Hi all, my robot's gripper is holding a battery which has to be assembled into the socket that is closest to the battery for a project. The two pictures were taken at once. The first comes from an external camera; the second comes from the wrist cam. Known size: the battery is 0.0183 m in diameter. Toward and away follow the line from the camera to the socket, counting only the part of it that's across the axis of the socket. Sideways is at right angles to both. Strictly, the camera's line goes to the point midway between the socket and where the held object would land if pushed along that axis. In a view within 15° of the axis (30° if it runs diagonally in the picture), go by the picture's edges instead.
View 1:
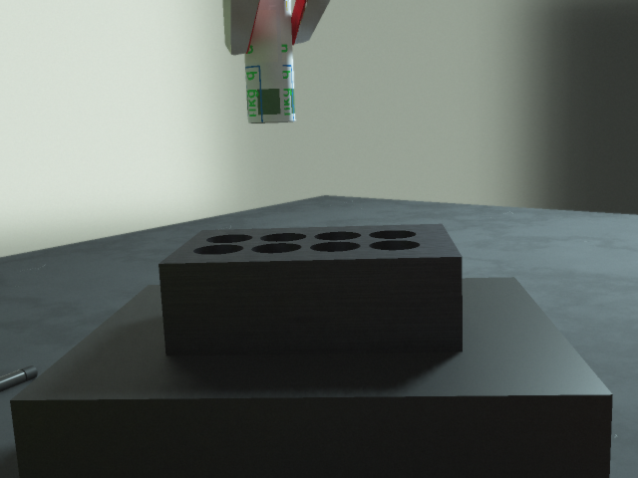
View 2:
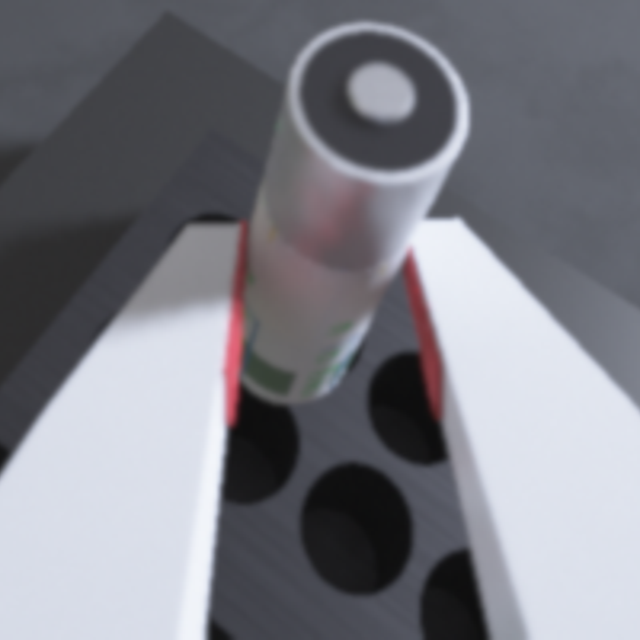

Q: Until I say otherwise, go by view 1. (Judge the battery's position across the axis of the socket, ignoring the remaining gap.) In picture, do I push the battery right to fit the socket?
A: No
